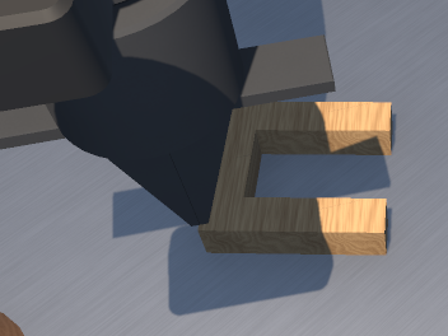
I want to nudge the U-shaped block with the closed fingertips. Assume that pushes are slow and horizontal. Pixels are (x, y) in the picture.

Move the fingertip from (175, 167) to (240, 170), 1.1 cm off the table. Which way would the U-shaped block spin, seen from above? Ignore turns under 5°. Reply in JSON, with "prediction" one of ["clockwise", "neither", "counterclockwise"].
{"prediction": "neither"}

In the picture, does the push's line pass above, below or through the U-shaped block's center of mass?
Through it
